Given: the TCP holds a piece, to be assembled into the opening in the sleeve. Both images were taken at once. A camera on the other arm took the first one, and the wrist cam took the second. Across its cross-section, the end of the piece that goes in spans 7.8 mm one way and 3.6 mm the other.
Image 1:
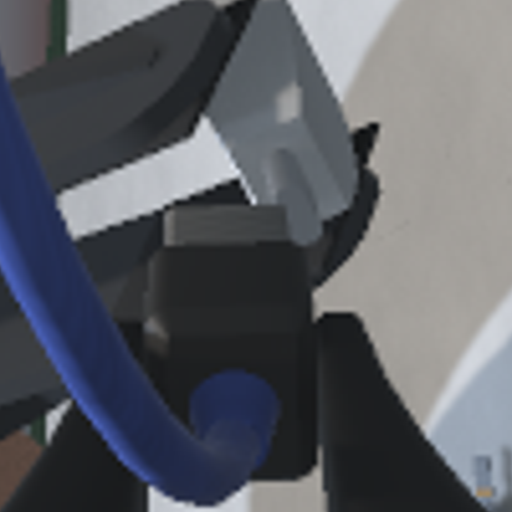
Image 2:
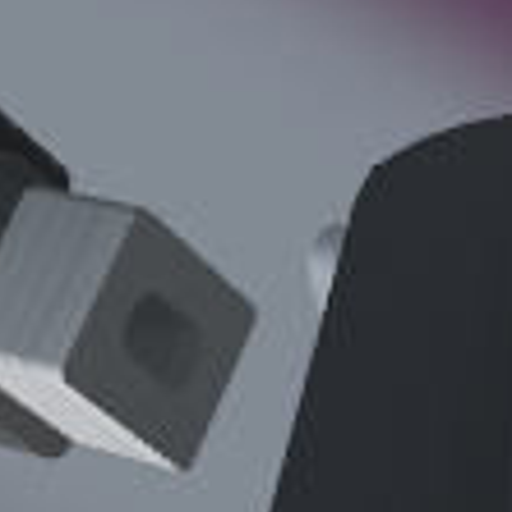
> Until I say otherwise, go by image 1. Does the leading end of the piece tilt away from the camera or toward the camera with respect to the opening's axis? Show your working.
Leading end at (297, 216)
50 mm back along its center line: (249, 23)
If it were straight, that would be at (276, 45)
The difference has a component of 24.6 px toward the camera
At about 7.05 px/mm, that's 24.6 / 7.05 = 3.5 mm
Its tail end leans asin(3.5 / 50) = 4° that way, so its leading end points away from the camera
So: Away
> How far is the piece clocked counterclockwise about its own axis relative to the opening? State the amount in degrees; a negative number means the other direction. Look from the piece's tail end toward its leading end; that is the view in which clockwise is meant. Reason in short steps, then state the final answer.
Across its leading end, its midline runs from (281, 223) to (313, 208)
Matched to the opening, that would run from (280, 217) to (315, 214)
So it's rolled about 23° clockwise
So: -23
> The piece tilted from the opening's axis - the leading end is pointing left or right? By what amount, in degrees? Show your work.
Leading end at (297, 216)
50 mm back along its center line: (249, 23)
If it were straight, that would be at (276, 45)
The difference has a component of 25.5 px left
At about 7.53 px/mm, that's 25.5 / 7.53 = 3.4 mm
Its tail end leans asin(3.4 / 50) = 4° that way, so its leading end points right
So: Right, 4 deg
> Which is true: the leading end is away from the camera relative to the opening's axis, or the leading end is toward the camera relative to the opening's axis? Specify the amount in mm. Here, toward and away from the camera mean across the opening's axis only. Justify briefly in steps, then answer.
Image 1: leading end at (297, 216), opening at (229, 276)
Image 2: leading end at (330, 276), opening at (164, 342)
Let g be the gap along the axis, d the offset away from image 1's camera, and s the offset to the right in image 1
s ≈ 7.4 mm
In image 1 it looks 6.0 mm out along the axis: 0.49 g - 0.87 d + 0.04 s = 6.0
In image 2 it looks 8.9 mm out along the axis: 0.8 g - 0.57 d + 0.19 s = 8.9
Solving: g = 7.8 mm, d = -2.1 mm
So: Toward, 2.1 mm
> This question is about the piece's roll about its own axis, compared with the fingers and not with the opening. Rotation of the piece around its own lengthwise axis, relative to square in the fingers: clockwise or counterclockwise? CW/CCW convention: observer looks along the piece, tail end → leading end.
Counterclockwise
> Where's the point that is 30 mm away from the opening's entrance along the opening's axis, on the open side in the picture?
(225, 151)
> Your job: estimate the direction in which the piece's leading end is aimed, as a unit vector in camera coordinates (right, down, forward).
[0.07, 0.34, -0.94]
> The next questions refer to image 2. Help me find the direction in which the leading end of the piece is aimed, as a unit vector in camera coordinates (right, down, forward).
[-0.85, -0.19, 0.49]
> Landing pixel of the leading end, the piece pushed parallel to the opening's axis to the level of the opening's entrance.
(230, 255)
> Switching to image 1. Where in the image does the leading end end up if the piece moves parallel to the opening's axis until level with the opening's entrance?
(302, 251)
